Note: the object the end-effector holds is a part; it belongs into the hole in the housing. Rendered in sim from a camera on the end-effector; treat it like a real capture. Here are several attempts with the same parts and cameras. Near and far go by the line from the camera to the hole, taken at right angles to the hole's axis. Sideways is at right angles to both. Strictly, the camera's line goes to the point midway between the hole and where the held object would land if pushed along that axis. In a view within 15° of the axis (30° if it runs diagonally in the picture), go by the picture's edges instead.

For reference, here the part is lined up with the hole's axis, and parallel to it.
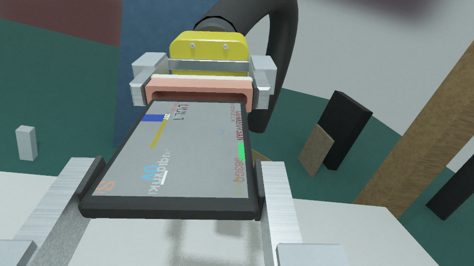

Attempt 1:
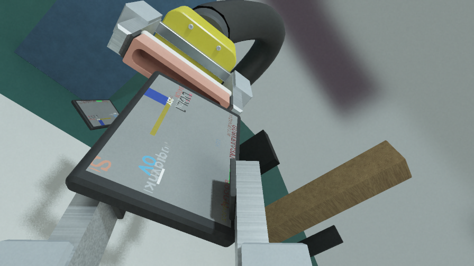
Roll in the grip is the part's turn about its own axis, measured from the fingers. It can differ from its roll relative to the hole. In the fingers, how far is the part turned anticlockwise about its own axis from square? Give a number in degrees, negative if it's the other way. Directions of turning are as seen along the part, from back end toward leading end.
-29
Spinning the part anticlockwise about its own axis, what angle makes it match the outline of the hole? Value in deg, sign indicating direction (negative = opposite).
-6
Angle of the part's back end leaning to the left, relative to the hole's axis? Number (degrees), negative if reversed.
+1
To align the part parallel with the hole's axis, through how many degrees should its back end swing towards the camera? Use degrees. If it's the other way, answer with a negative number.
+5
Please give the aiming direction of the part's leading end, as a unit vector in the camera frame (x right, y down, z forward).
[0.05, -0.59, 0.81]

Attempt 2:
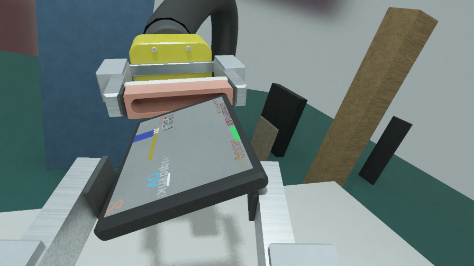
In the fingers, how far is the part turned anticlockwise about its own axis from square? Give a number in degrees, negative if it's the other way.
+17
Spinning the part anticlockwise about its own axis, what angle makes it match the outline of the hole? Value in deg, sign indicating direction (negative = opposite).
-16
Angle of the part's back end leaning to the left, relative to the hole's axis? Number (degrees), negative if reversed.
+5
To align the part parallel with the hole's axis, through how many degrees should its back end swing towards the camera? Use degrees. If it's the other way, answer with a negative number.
-5
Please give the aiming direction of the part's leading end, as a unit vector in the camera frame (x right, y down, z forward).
[-0.17, -0.46, 0.87]

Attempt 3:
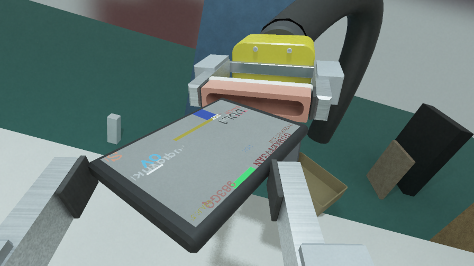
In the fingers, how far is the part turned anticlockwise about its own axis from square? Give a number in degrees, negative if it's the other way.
0
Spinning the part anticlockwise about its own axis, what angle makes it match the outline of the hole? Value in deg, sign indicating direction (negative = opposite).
+2
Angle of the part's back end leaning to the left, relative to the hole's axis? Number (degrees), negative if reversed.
+20
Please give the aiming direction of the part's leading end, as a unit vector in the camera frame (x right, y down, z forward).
[0.59, -0.42, 0.69]

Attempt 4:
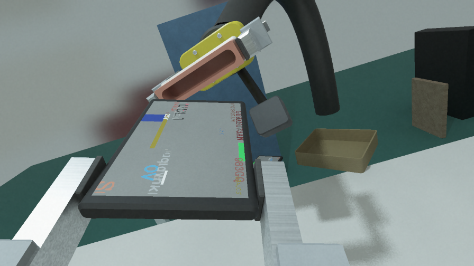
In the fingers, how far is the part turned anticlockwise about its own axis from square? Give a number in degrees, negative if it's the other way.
0
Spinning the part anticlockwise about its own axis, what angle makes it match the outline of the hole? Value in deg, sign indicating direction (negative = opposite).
+34
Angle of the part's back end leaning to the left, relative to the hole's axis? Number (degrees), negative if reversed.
-6
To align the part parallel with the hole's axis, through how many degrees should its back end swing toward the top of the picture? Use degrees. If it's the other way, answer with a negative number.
+5
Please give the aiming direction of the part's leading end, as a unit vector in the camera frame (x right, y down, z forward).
[-0.01, -0.53, 0.85]

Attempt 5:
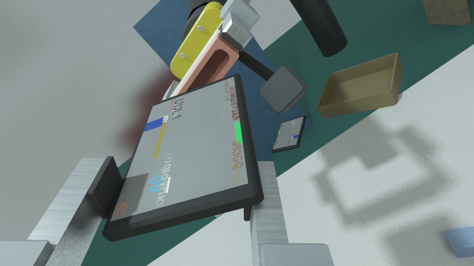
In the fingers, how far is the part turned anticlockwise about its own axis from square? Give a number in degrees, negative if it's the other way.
+22
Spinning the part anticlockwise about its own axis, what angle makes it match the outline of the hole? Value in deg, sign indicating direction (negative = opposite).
+32
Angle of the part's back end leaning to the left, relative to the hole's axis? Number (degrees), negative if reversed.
-3
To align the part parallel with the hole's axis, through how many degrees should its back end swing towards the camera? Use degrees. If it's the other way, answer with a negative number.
+4
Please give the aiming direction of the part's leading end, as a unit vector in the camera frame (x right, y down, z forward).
[-0.05, -0.63, 0.77]

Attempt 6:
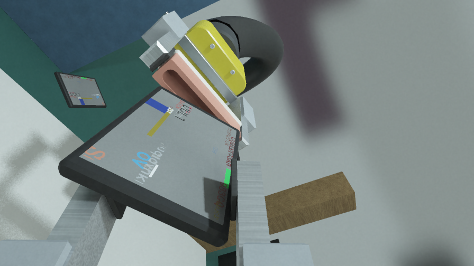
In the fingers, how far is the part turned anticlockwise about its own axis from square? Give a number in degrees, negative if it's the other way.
-29
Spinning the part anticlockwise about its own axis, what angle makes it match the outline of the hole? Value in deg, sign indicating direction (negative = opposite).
-22
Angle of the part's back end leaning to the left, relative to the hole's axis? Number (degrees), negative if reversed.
+6
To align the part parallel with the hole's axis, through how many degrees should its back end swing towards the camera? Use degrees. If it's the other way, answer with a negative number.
-4
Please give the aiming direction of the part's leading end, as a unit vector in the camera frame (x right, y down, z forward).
[0.08, -0.45, 0.89]

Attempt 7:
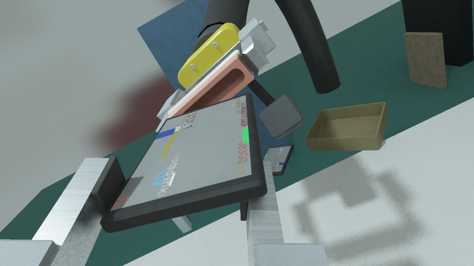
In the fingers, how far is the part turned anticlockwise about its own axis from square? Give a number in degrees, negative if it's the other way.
+21
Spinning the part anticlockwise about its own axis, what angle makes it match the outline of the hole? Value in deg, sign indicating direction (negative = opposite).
+22
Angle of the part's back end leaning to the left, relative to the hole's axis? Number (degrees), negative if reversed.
+2
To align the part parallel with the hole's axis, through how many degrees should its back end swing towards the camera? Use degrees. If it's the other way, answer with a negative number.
-2
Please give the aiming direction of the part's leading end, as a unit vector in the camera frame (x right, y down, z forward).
[0.02, -0.48, 0.88]
